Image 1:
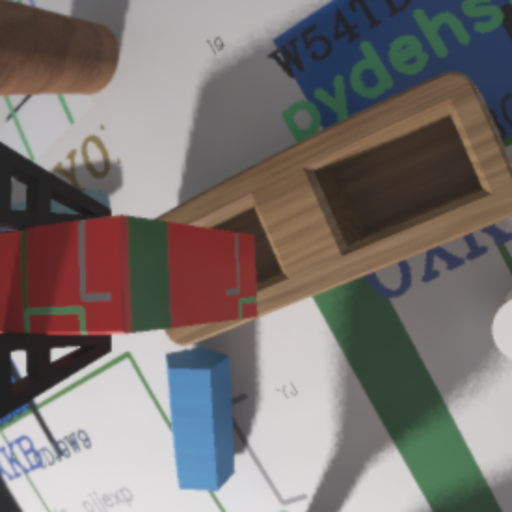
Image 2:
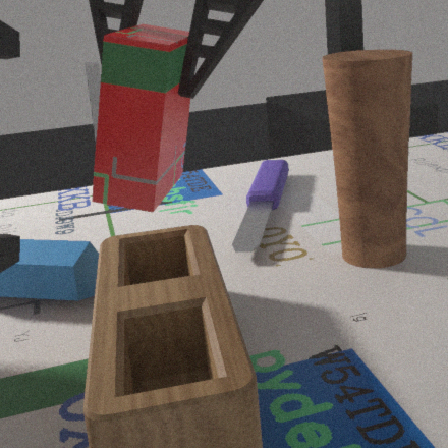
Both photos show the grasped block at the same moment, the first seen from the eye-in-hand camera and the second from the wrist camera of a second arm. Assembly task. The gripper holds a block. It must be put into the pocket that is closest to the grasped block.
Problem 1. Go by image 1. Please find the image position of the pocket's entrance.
(209, 263)

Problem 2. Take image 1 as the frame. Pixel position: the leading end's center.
(190, 279)

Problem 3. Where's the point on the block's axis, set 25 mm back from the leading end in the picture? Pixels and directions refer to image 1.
(135, 279)

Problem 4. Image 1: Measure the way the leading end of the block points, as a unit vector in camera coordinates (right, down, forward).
[0.30, 0.00, 0.95]

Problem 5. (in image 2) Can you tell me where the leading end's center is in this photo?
(140, 188)

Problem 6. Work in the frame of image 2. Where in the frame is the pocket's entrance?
(156, 255)

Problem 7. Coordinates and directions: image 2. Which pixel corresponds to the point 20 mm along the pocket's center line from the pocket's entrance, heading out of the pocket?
(150, 206)

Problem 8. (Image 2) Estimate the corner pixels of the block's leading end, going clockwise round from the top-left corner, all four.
(93, 202), (130, 167), (180, 176), (152, 212)

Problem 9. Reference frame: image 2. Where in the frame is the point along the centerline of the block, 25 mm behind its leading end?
(146, 121)

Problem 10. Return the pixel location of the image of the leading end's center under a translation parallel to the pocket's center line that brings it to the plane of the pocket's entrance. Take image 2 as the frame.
(150, 267)

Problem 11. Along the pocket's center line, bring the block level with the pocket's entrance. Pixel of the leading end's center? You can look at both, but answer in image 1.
(240, 259)

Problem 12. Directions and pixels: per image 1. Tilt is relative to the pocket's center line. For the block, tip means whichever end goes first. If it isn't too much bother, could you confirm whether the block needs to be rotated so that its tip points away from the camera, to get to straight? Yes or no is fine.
No

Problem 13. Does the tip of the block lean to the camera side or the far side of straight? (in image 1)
It leans to the far side, by 4°.

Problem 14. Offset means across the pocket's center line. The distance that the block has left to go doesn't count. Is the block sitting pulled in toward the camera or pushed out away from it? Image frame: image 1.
Pulled in toward the camera, 11 mm.

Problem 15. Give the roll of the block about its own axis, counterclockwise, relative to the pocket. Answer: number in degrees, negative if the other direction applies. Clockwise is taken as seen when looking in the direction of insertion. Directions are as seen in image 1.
-18

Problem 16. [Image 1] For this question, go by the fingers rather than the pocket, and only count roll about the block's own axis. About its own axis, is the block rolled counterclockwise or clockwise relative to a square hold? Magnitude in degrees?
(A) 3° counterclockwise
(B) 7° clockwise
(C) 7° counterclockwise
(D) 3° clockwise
A

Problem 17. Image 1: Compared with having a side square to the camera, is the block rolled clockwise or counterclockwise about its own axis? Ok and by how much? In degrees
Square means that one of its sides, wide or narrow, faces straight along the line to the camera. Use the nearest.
3° counterclockwise

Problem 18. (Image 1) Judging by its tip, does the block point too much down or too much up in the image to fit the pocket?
down

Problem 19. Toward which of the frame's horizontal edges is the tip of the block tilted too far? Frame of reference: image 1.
Toward the bottom edge
